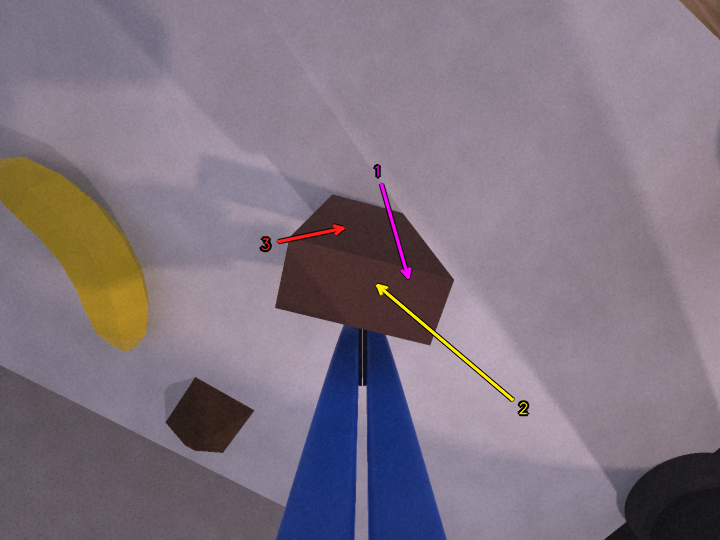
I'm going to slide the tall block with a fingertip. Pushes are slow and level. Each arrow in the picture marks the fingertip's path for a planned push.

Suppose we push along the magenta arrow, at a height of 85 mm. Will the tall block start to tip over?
Yes
